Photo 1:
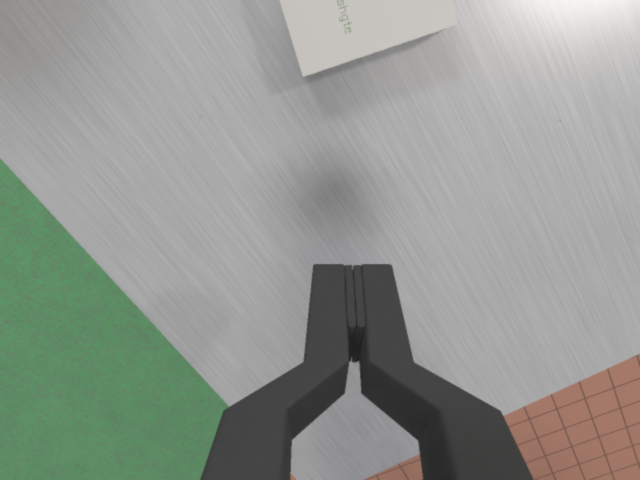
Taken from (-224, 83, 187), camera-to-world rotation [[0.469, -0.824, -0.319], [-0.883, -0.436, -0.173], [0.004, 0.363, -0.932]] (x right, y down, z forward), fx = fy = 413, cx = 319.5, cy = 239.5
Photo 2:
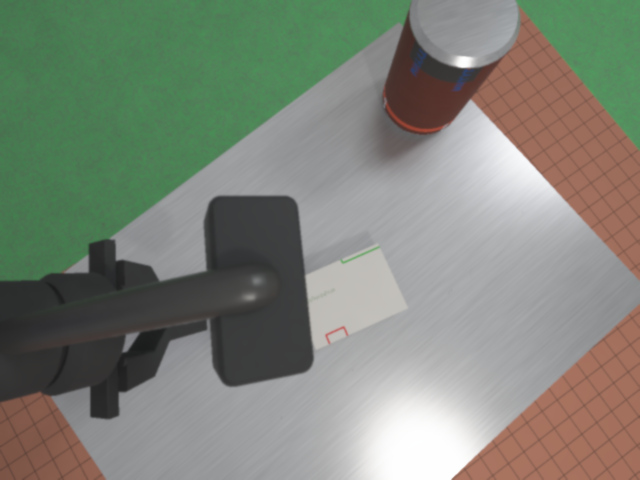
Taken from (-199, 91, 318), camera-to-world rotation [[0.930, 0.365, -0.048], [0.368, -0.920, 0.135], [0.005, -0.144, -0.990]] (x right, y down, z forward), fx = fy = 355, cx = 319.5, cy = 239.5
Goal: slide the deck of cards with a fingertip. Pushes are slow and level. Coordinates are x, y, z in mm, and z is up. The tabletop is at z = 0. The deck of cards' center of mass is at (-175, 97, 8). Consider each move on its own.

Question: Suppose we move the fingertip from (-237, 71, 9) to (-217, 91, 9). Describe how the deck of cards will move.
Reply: It slides, and turns clockwise by about 10° (seen from above).

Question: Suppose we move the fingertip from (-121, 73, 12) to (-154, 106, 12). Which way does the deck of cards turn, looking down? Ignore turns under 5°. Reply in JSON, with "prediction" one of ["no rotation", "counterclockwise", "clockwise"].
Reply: {"prediction": "counterclockwise"}

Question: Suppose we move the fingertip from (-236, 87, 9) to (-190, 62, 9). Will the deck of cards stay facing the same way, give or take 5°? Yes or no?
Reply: No

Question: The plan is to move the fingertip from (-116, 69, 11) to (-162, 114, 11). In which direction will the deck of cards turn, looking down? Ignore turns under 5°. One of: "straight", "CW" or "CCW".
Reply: CCW

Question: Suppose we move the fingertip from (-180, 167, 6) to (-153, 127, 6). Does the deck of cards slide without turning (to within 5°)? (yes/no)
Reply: no

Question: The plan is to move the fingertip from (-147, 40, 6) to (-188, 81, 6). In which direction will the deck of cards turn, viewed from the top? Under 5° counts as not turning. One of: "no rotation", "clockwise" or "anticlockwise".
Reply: clockwise

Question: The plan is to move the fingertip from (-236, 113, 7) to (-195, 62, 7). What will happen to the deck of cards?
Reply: It slides, and turns counterclockwise by about 45° (seen from above).

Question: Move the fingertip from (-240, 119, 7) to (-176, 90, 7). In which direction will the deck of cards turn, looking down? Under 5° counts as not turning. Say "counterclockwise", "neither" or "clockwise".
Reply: counterclockwise
